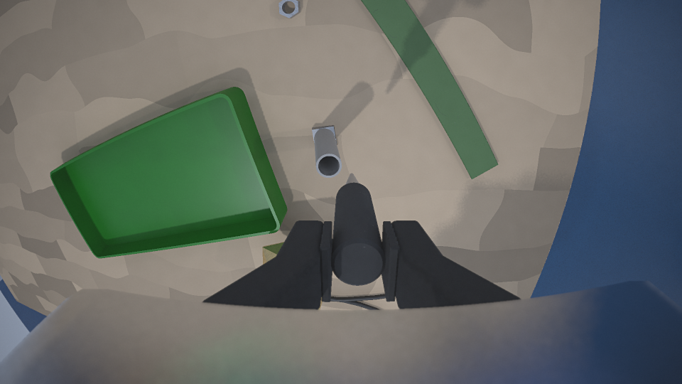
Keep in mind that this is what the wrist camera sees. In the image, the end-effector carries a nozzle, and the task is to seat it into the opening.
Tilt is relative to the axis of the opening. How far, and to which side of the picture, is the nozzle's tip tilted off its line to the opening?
4° to the right

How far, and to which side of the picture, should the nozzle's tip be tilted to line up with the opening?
4° to the left

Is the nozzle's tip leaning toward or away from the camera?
It's leaning away from the camera.

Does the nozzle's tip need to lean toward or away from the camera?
It needs to lean toward the camera.

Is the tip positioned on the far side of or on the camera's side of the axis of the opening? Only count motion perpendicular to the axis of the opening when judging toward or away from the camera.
far side

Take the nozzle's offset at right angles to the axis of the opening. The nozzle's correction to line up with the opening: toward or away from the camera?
Toward

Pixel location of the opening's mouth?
(328,165)

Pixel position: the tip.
(351,175)

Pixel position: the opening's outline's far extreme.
(331,175)

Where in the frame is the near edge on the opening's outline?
(326,156)

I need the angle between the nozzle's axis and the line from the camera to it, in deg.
14°

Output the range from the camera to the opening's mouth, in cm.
18.8 cm

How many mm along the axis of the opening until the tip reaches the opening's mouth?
8.3 mm

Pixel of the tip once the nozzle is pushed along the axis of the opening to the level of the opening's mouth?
(349,169)
